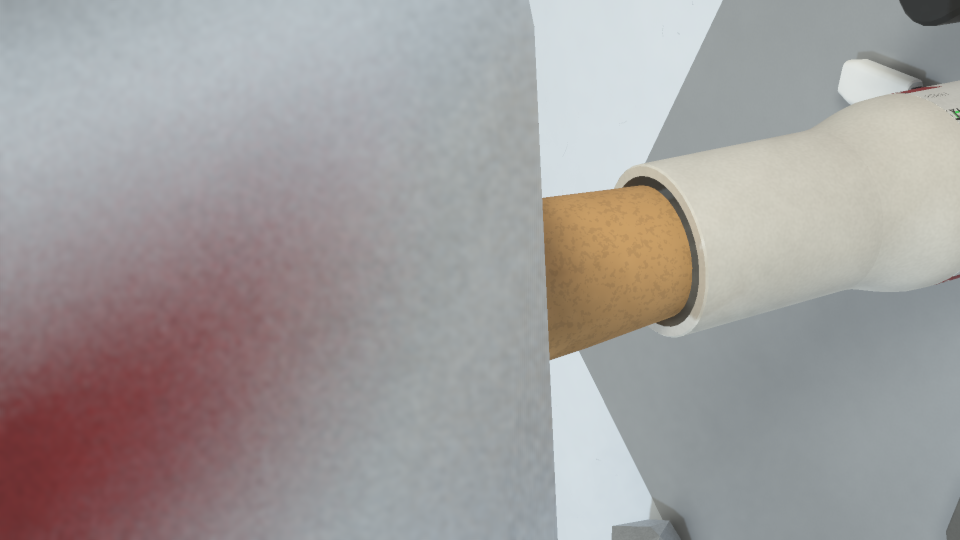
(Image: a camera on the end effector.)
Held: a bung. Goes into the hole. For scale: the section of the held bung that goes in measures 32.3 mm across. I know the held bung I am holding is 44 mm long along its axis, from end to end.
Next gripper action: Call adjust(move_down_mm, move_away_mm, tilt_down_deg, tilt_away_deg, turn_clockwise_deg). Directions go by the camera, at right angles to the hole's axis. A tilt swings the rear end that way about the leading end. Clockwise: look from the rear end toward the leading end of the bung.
adjust(0.0, -0.1, 0, 0, 0)
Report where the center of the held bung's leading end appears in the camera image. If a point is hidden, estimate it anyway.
[651, 252]
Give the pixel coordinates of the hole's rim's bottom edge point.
[670, 326]
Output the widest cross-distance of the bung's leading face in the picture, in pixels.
135 px
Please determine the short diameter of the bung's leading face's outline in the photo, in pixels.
70 px
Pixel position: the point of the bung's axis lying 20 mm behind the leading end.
[569, 271]
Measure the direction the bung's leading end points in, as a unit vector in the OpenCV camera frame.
[0.92, -0.21, 0.34]
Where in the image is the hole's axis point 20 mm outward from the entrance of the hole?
[570, 271]
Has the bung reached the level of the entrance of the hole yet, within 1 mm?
yes
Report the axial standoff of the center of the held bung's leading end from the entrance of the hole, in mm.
0 mm
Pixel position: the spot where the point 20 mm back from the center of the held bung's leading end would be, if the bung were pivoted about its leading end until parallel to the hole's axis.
[569, 271]
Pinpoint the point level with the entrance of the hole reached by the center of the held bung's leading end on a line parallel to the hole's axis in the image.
[652, 251]
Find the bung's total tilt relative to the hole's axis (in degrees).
0.0 deg
